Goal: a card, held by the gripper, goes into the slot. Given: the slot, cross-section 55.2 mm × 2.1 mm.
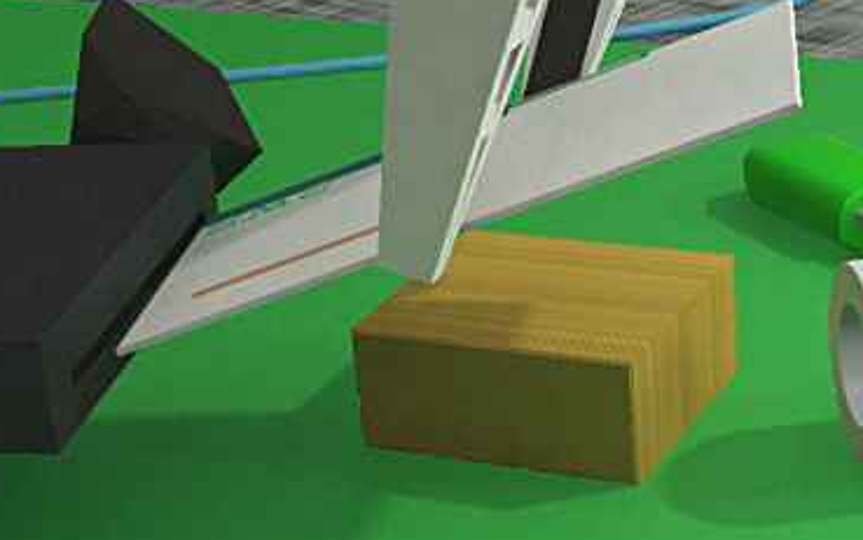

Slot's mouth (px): (143, 291)
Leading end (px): (167, 281)
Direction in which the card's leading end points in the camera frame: [-0.91, 0.31, 0.27]
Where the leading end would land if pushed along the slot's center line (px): (148, 281)
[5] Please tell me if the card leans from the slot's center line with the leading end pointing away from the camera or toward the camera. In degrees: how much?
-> 1.4° away
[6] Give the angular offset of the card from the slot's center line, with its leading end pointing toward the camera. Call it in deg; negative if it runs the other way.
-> -1.4
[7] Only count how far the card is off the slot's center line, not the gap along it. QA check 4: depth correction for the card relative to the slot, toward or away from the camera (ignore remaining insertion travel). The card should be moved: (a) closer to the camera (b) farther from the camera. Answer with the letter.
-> a
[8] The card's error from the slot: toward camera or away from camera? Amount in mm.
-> Away from camera, 1.9 mm.
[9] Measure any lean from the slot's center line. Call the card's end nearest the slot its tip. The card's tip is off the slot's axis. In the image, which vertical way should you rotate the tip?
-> Up
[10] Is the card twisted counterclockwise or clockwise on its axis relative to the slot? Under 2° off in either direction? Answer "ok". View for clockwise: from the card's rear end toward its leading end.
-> Clockwise
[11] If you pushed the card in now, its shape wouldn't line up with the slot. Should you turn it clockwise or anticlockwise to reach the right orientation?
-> Turn it anticlockwise.
